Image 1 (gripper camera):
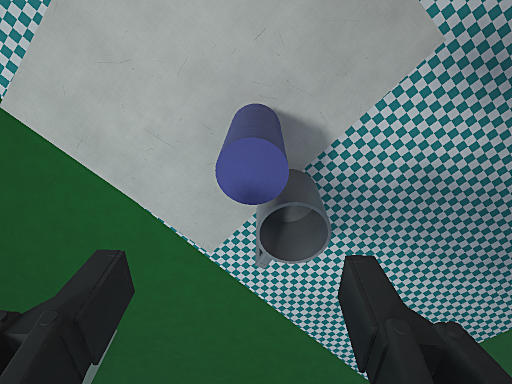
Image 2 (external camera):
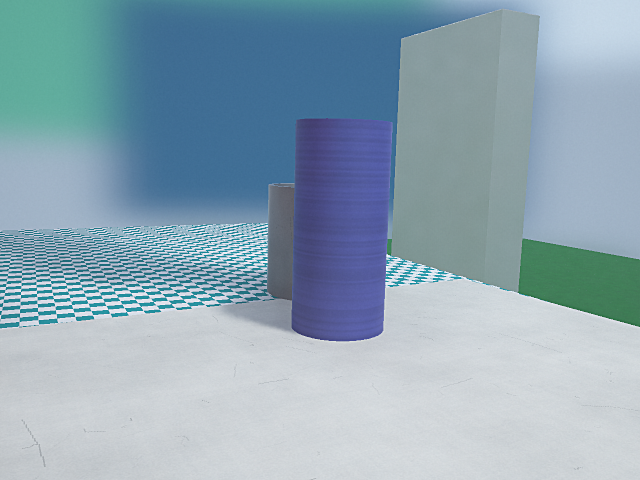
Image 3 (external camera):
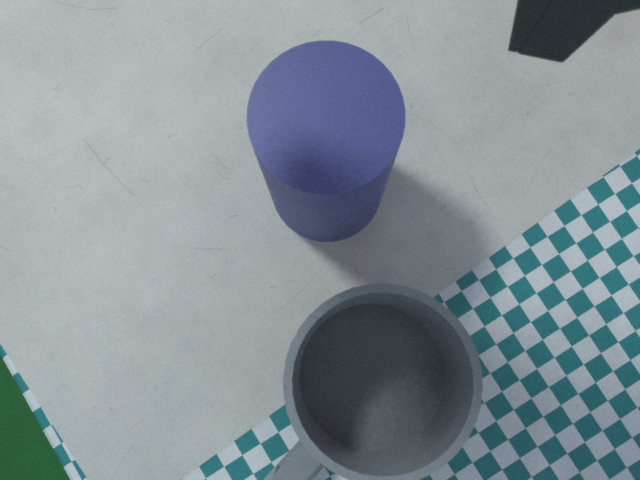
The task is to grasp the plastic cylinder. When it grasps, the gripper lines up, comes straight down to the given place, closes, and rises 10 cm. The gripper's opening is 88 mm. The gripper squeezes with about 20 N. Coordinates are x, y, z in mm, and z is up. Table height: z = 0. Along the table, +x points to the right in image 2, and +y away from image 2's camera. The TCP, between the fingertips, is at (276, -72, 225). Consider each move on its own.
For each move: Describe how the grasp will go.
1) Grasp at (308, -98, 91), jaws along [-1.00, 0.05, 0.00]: A finger hits the plastic cylinder on the way in.
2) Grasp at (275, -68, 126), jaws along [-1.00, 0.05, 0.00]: The fingers miss it, and close on air.
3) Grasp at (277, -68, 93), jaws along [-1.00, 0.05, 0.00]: It's held firmly, and lifts cleanly.
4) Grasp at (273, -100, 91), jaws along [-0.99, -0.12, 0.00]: It slips out as the fingers close.
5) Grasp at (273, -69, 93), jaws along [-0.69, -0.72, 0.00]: It's held firmly, and lifts cleanly.
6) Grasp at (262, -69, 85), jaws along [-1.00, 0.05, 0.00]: It's held firmly, and lifts cleanly.
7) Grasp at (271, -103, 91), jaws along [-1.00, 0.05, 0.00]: It slips out as the fingers close.
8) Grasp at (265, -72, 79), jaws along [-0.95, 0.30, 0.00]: It's held firmly, and lifts cleanly.
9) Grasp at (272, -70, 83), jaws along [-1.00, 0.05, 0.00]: It's held firmly, and lifts cleanly.
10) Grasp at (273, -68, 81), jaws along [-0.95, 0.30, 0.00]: It's held firmly, and lifts cleanly.
